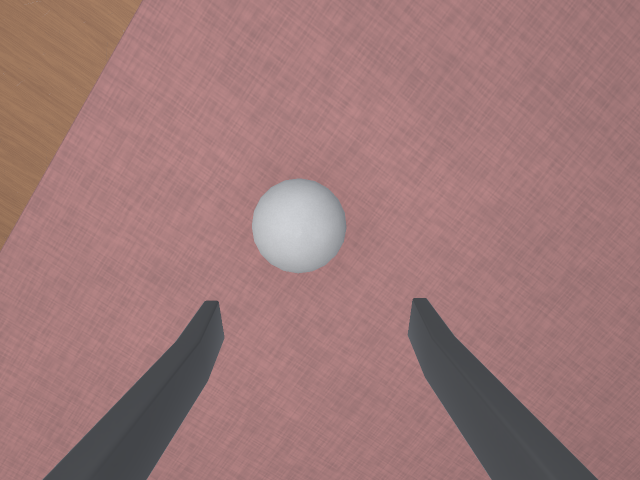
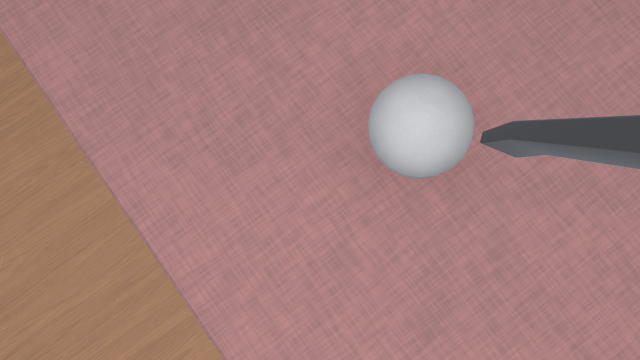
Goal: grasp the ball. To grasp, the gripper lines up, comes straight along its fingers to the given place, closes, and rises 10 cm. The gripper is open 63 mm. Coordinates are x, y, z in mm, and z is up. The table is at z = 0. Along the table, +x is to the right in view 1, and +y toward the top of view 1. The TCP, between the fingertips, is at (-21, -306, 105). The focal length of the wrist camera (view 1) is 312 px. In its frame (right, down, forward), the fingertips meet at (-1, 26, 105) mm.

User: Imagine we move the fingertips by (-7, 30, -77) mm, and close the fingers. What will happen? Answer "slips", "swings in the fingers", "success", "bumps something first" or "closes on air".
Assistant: success

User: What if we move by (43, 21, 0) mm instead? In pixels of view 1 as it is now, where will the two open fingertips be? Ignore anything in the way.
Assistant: (352, 257) and (543, 255)

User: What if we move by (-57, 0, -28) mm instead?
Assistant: (105, 294) and (256, 292)
